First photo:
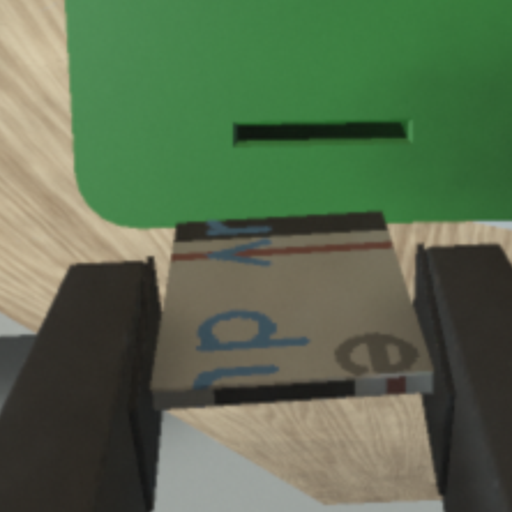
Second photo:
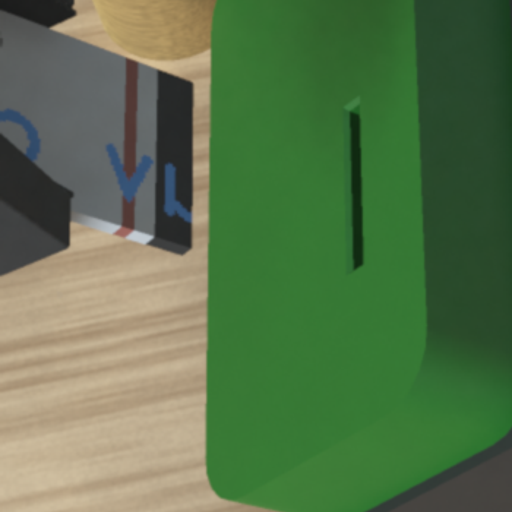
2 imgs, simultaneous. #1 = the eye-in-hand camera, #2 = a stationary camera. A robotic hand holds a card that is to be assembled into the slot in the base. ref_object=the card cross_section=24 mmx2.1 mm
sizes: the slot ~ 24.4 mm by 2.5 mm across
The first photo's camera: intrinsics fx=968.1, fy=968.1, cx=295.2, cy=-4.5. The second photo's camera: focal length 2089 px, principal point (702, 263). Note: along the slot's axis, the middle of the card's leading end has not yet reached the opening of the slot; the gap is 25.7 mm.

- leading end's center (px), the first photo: (280, 224)
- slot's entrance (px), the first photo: (323, 133)
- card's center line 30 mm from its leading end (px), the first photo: (292, 378)
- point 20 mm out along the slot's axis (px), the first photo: (334, 191)
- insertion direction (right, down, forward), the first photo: [-0.04, -0.22, 0.97]
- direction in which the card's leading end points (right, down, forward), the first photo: [-0.05, -0.21, 0.98]
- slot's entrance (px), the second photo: (353, 184)
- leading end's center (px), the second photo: (189, 167)
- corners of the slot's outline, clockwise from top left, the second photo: (345, 109), (356, 101), (360, 262), (349, 269)
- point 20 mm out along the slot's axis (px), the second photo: (223, 138)
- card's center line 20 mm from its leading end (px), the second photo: (38, 116)
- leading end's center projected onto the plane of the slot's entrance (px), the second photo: (360, 225)
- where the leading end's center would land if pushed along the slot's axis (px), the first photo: (275, 143)
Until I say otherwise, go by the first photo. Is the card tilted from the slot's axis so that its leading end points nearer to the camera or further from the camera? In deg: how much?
0°
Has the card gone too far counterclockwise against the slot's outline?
Yes
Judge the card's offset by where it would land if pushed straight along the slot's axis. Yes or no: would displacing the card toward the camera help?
Yes
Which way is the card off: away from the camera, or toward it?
away
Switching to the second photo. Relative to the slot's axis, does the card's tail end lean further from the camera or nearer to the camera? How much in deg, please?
further, 1°
